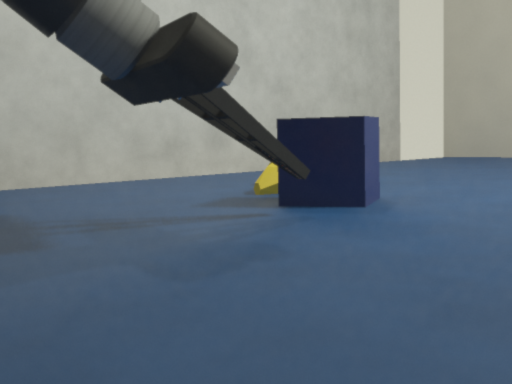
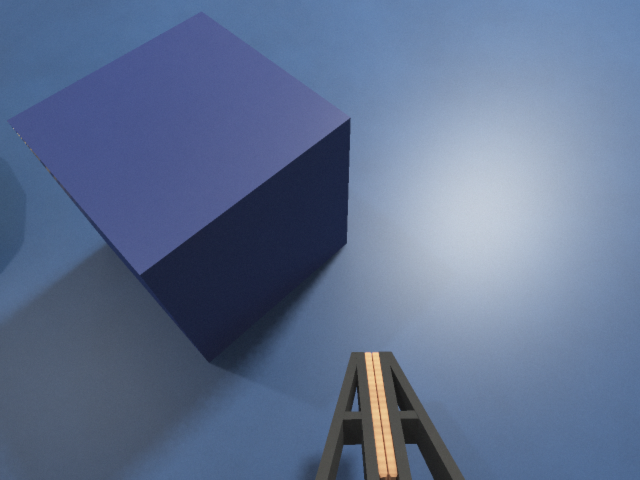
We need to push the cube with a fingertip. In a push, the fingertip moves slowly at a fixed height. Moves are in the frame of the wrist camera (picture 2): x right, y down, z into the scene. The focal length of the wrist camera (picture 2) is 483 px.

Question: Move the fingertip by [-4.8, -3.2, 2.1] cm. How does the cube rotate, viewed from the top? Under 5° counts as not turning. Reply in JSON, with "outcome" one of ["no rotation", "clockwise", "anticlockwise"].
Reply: {"outcome": "clockwise"}

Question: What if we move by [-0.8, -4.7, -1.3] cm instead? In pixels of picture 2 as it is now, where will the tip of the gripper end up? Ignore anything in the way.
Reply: [343, 183]
